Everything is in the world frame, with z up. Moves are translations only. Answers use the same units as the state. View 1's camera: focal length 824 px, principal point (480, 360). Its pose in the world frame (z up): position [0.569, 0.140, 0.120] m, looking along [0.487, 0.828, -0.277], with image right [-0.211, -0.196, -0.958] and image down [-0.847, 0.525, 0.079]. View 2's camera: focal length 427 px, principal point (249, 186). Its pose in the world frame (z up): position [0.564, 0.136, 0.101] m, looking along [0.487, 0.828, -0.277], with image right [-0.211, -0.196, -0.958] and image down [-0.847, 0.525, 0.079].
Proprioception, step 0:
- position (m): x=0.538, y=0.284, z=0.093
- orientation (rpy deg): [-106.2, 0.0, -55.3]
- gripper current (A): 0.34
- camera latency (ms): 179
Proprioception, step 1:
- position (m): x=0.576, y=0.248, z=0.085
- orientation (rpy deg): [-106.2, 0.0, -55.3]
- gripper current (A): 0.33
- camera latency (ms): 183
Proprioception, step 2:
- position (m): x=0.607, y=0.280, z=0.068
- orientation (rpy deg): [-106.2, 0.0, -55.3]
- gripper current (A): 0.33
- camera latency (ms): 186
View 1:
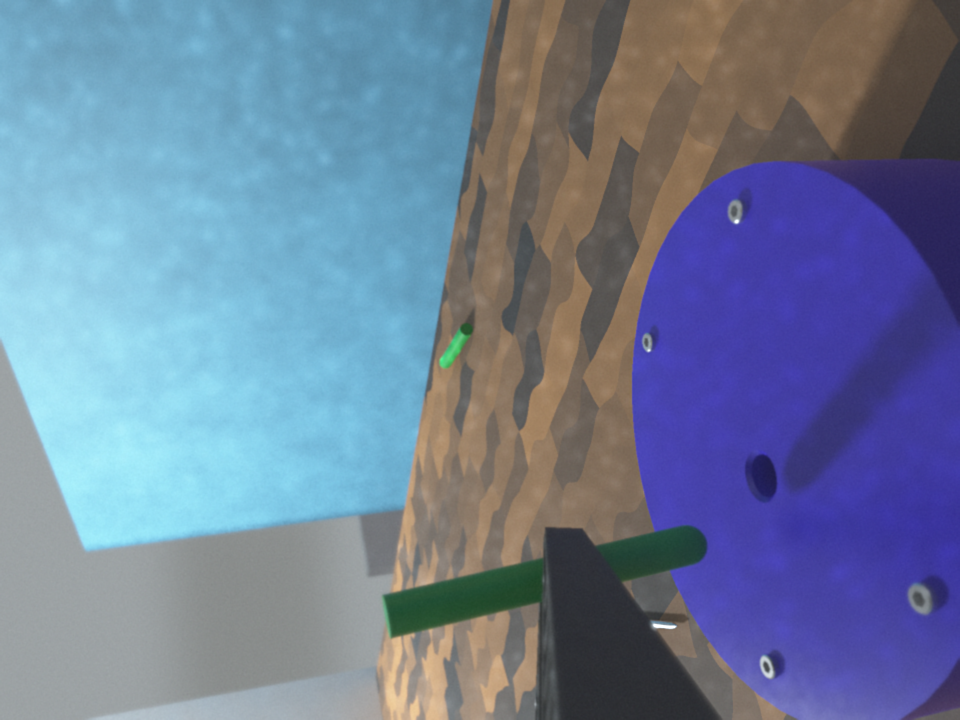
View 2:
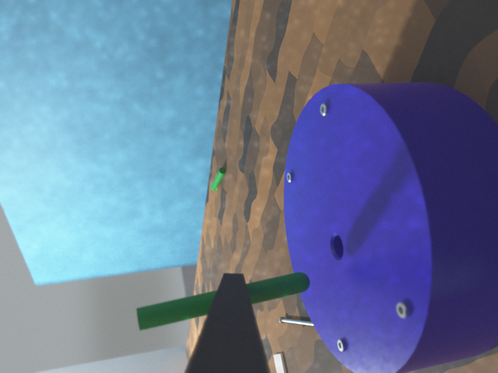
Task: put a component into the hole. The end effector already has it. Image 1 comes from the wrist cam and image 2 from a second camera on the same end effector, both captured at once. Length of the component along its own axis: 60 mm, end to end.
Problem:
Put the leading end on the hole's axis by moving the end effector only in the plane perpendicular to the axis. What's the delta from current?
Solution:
x=0.007, y=-0.012, z=0.000
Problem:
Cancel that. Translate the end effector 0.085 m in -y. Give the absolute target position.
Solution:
x=0.607, y=0.195, z=0.068
